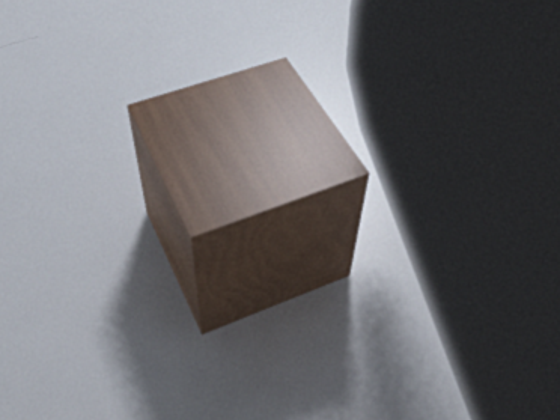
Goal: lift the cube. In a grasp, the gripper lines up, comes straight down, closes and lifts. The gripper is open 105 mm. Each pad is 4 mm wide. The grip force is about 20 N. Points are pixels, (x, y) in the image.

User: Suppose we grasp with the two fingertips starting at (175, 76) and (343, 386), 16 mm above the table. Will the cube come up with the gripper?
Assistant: Yes.
